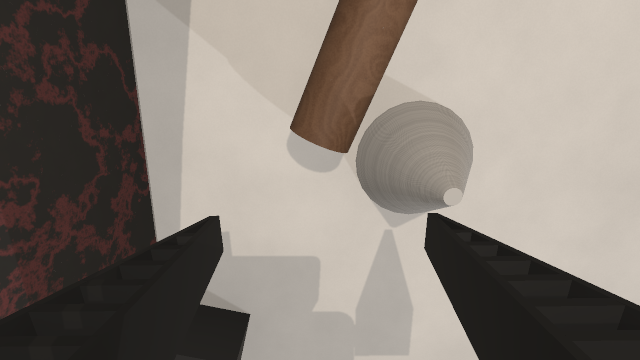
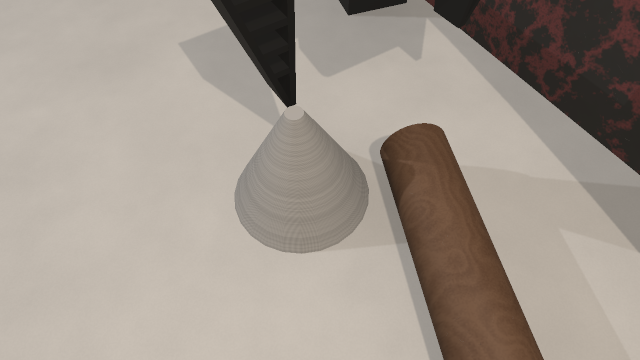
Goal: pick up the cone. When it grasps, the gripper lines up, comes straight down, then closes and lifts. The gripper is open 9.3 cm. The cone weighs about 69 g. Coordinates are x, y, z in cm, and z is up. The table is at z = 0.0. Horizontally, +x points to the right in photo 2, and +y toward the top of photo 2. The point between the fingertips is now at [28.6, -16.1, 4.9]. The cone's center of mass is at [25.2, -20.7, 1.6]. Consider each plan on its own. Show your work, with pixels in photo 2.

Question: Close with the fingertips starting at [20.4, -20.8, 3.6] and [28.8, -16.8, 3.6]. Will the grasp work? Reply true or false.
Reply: Open fingertips: [186, 150] and [373, 83]
Their height above the table: 3.6 cm
Way in: clear.
The fingers overlap it by 0.8 cm from their tips.
They meet a corner or a slope.
That's too steep for friction to hold.
Answer: false

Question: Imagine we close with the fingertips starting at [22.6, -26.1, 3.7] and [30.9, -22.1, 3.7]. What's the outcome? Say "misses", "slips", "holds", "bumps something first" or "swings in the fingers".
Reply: Open fingertips: [219, 264] and [435, 171]
Their height above the table: 3.7 cm
Way in: clear.
Between the pads: nothing. They close 1.4 cm to the side of it.
Answer: misses
